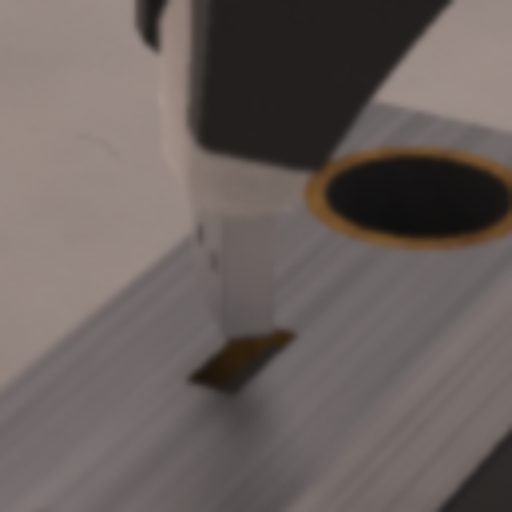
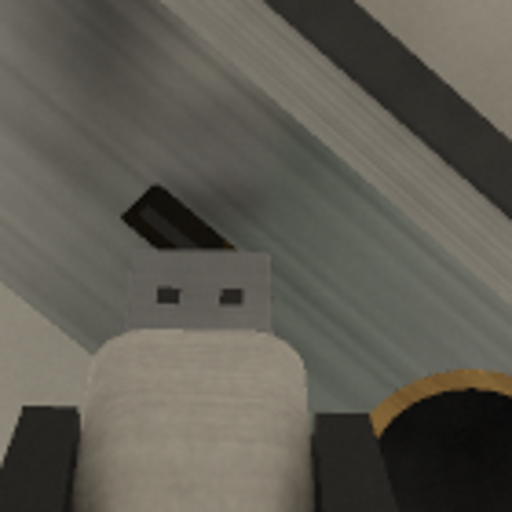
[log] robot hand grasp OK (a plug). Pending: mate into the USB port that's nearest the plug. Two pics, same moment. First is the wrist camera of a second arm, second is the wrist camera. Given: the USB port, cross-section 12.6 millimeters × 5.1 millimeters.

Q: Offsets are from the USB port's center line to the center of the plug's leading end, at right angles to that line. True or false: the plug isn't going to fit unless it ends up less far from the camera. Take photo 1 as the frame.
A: True
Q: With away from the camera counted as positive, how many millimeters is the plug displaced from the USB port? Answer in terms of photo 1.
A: 1.2 mm
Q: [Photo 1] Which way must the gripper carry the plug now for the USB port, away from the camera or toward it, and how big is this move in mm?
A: Toward the camera, 1.2 mm.
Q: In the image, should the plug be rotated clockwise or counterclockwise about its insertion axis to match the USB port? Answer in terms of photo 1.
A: clockwise
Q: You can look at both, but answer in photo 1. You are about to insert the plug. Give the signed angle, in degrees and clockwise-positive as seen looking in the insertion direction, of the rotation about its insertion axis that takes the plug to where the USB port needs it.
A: +42°
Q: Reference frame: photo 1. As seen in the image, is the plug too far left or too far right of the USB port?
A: Too far left
